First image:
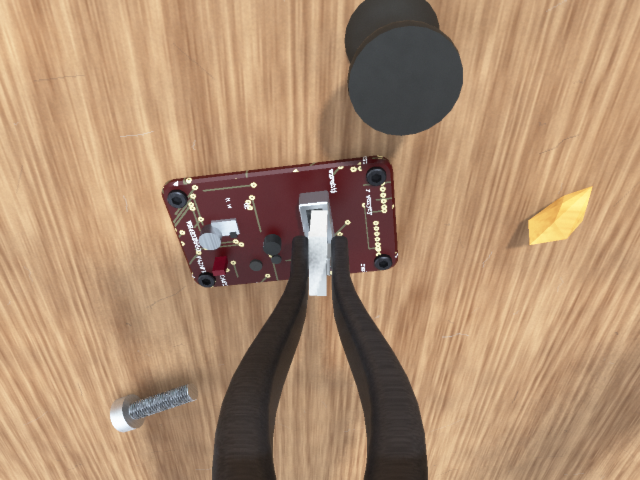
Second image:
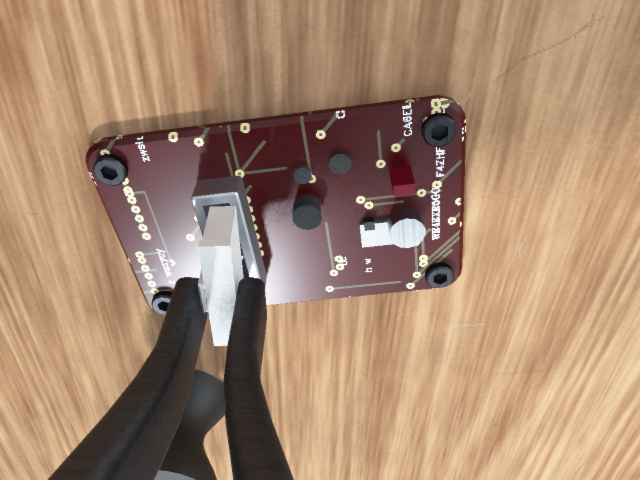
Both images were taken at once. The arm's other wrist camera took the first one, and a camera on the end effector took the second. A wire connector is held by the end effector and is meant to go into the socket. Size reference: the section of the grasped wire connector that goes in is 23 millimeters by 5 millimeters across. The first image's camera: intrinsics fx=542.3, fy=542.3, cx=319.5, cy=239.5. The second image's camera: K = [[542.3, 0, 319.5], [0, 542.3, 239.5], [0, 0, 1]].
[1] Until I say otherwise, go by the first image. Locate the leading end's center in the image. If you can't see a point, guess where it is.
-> (319, 238)
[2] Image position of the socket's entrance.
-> (319, 237)
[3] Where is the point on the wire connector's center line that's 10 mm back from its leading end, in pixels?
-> (318, 258)
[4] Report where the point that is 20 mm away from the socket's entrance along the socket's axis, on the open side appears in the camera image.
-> (319, 279)
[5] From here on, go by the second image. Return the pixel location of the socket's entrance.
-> (229, 251)
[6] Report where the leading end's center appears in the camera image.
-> (228, 252)
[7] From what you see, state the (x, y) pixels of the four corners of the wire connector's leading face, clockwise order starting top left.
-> (210, 205), (236, 205), (245, 294), (222, 294)
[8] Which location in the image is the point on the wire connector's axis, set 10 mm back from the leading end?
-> (223, 284)
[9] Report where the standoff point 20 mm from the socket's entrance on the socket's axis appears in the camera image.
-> (214, 320)
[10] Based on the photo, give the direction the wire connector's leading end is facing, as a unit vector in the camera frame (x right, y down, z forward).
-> [-0.04, -0.59, 0.81]
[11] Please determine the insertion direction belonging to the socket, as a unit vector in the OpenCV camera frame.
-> [0.00, -0.59, 0.81]
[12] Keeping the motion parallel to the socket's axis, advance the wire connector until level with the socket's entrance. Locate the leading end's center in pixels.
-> (229, 251)
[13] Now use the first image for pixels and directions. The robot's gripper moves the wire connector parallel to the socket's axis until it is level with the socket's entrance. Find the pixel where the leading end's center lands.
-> (319, 237)
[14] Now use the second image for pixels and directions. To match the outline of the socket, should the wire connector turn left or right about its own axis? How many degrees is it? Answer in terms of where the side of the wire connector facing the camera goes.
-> Left, 8°
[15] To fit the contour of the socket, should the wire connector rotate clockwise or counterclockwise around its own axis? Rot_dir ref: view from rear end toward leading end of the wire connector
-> Counterclockwise
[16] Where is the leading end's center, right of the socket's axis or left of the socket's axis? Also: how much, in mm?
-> 0 mm
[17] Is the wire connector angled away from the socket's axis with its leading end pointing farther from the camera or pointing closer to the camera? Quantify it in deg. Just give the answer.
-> Farther, 1°
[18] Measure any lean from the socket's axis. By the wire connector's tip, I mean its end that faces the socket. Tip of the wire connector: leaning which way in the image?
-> Left
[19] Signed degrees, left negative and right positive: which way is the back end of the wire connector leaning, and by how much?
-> +2°
